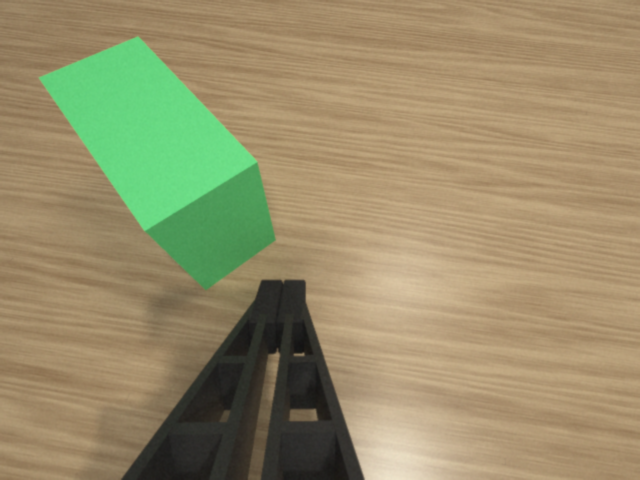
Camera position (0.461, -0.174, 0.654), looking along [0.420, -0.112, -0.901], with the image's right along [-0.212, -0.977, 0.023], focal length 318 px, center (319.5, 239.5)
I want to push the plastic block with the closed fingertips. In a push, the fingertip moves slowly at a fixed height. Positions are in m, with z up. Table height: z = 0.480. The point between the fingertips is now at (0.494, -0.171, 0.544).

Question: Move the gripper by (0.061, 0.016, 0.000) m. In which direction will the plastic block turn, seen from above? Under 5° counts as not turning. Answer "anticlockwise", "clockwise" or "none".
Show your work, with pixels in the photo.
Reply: The push goes from (283, 293) to (222, 166).
In the photo, it goes mostly up.
The center of mass is at (173, 170). Projected to the push's height, it's at (149, 131).
The push's line passes right of the center of mass.
Pushing up, right of the center of mass, turns it counterclockwise.
Answer: anticlockwise

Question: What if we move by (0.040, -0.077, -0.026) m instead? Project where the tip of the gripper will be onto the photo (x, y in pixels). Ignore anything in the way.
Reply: (424, 203)

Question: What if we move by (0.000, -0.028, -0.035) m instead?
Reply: (349, 302)

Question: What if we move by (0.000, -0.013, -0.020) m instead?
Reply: (318, 300)

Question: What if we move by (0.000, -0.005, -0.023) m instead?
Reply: (300, 306)
